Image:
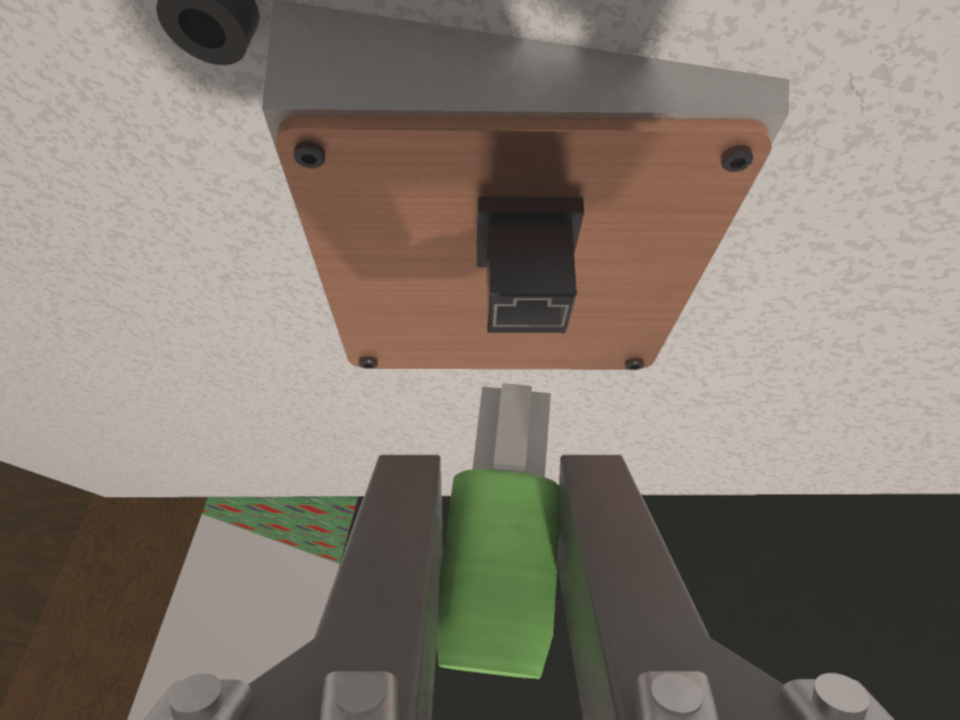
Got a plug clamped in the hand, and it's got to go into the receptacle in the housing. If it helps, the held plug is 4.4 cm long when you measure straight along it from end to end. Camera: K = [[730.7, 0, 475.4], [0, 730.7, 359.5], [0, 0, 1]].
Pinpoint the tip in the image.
(515, 396)
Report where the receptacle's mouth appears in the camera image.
(529, 315)
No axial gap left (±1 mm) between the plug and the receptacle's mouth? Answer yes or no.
no
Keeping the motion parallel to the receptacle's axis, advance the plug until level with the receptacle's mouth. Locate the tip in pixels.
(513, 315)
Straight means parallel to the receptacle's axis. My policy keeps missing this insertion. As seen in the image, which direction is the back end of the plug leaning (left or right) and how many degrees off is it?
Left, 6 degrees
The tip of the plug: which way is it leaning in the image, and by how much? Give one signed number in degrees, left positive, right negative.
-6°
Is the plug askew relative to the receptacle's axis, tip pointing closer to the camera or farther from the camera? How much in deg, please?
farther, 1°
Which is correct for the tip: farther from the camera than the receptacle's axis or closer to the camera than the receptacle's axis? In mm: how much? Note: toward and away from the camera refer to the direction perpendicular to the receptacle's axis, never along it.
closer, 0.3 mm
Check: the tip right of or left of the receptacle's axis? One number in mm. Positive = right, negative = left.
-3.0
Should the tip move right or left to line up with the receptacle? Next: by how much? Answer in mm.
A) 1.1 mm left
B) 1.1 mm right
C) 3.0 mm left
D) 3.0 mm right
D
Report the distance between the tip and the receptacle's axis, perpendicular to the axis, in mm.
3.0 mm
